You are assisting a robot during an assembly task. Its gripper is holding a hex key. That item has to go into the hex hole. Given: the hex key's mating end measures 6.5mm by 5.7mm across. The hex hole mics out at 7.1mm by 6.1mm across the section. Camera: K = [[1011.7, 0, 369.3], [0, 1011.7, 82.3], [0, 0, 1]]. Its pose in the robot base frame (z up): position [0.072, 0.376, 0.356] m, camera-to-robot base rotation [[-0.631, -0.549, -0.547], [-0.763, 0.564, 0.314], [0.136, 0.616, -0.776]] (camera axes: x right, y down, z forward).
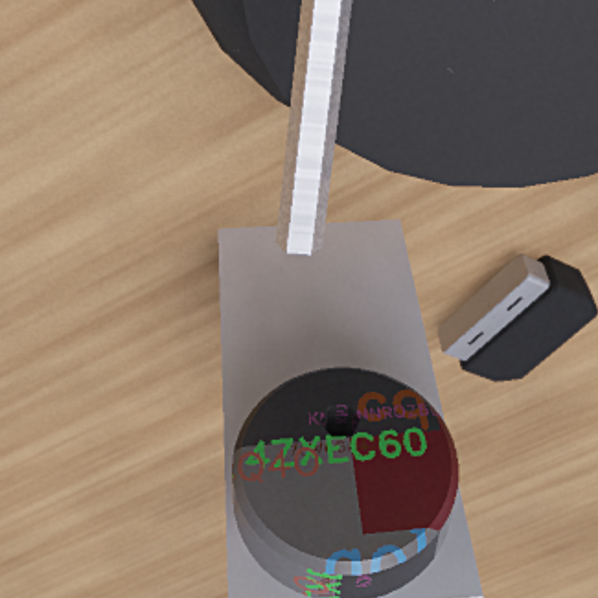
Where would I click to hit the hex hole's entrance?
(340, 420)
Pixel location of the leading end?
(298, 247)
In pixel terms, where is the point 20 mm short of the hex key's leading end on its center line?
(314, 109)
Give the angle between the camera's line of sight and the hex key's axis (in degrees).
67
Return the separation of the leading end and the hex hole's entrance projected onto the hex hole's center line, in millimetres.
48
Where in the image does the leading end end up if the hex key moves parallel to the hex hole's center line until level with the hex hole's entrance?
(291, 443)
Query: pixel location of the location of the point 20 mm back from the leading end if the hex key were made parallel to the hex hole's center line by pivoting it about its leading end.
(302, 139)
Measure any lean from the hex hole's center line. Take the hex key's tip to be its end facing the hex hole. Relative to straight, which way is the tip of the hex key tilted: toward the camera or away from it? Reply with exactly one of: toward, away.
toward
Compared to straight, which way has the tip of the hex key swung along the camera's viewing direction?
Toward the camera
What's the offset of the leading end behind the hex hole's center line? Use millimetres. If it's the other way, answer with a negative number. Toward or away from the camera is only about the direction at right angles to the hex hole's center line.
-5
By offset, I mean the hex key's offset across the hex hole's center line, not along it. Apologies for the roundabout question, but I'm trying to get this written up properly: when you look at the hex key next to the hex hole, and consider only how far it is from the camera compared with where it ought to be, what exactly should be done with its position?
Move it farther from the camera
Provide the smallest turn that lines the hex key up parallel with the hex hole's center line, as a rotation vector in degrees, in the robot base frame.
[-16, -17, 7]
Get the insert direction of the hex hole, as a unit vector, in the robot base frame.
[-0.73, 0.69, 0.00]
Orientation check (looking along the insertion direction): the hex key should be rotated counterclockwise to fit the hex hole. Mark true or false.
True
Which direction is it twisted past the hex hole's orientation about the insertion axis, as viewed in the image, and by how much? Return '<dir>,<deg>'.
clockwise,6
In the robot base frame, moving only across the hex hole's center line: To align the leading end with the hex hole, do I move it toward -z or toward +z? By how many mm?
4 mm -z
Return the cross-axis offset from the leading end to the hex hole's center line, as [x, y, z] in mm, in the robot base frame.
[-5.9, -6.3, -3.6]
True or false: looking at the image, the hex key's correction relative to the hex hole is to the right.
True
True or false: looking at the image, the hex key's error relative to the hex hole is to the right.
False
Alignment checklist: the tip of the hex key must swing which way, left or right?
right
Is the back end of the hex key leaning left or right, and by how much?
Right, 3°
